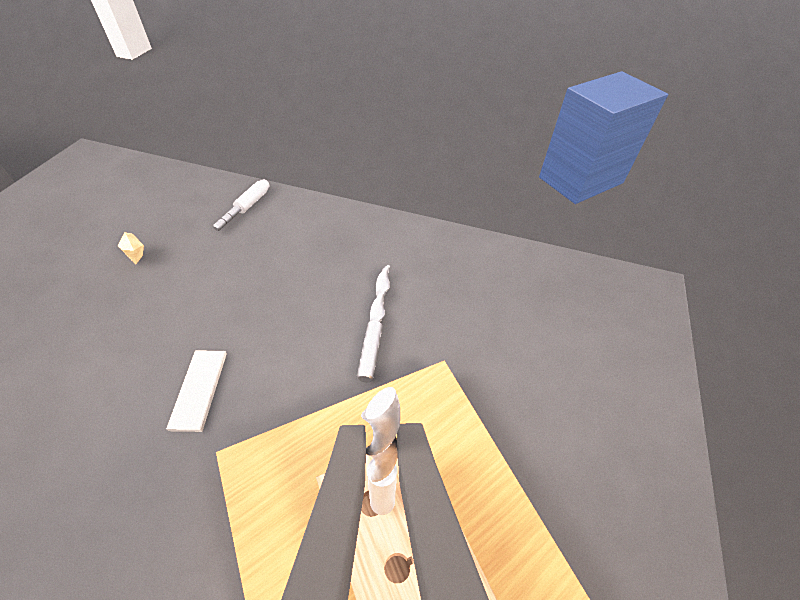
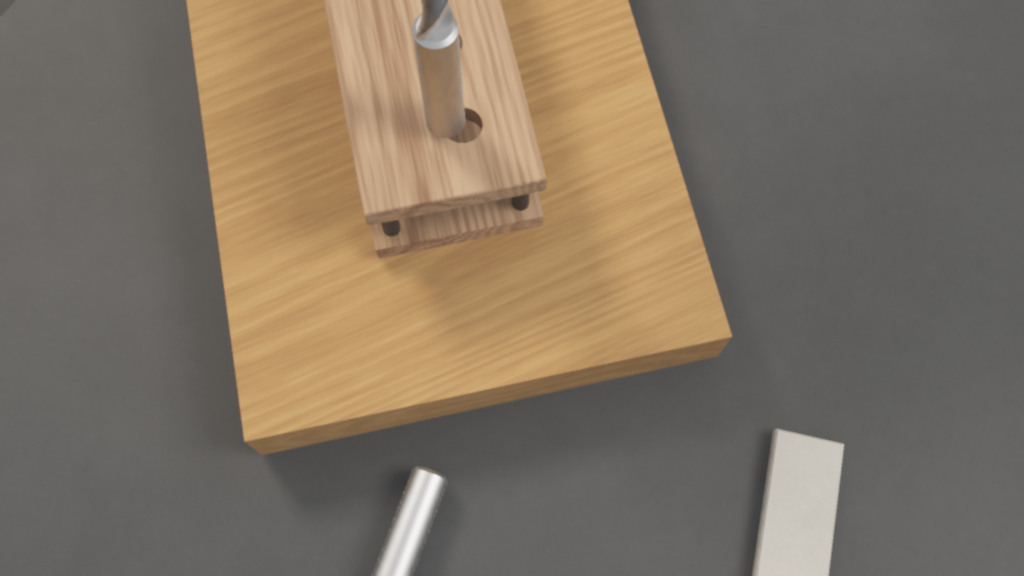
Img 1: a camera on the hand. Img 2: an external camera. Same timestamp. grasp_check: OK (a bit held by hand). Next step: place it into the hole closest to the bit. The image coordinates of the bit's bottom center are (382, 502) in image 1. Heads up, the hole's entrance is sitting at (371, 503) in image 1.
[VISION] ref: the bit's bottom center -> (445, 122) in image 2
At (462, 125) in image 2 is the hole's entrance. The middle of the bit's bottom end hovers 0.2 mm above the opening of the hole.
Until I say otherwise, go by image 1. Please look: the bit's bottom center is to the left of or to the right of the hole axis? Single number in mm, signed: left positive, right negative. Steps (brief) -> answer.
Bottom at (382, 502), hole at (371, 503)
Gap along the axis ≈ 0.2 mm
Pushed straight in, it lands at (382, 502)
Its miss has a component of 10.7 px right
Scale that way ≈ 2.37 px/mm
Offset = 10.7 / 2.37 = 4.5 mm
=> -4.5
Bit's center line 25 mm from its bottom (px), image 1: (382, 484)
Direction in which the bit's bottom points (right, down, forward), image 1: [-0.03, 0.63, 0.78]
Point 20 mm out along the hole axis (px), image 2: (459, 85)
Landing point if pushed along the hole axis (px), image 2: (445, 122)
